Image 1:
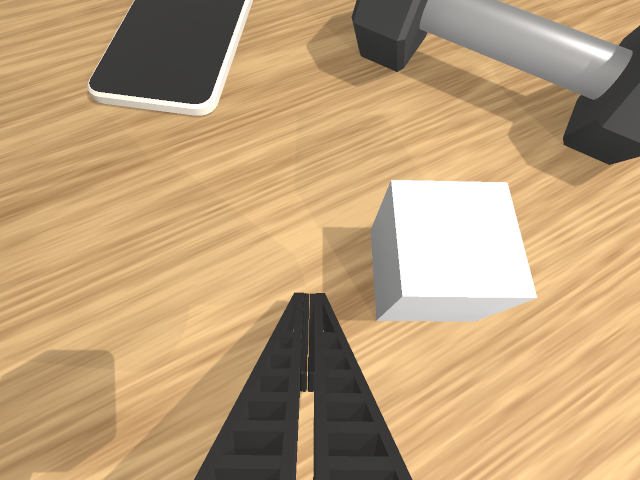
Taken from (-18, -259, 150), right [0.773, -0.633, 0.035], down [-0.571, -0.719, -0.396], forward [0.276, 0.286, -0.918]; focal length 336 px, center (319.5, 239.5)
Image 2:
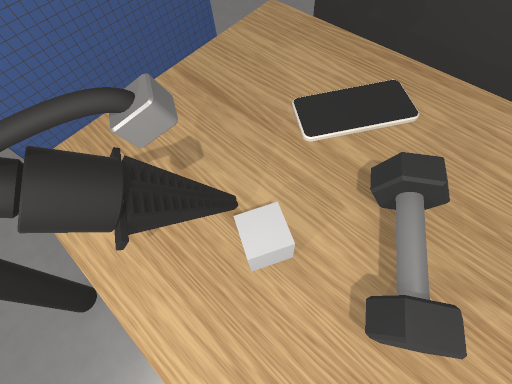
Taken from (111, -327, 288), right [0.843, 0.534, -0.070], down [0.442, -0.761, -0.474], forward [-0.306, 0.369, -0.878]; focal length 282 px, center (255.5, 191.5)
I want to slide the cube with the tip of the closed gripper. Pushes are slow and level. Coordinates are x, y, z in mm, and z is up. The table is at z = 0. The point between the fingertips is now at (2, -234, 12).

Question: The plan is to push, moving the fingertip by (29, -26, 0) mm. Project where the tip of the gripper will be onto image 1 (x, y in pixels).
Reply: (402, 305)

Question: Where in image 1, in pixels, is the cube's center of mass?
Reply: (436, 256)

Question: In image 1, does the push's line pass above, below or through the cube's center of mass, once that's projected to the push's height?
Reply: Below it

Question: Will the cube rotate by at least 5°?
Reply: Yes

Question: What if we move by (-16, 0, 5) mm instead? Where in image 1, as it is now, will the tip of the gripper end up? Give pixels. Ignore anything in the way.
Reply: (277, 323)

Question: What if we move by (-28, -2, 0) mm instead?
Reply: (255, 349)

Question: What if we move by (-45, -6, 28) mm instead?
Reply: (204, 390)

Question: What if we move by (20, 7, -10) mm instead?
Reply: (334, 266)

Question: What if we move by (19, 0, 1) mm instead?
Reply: (343, 273)
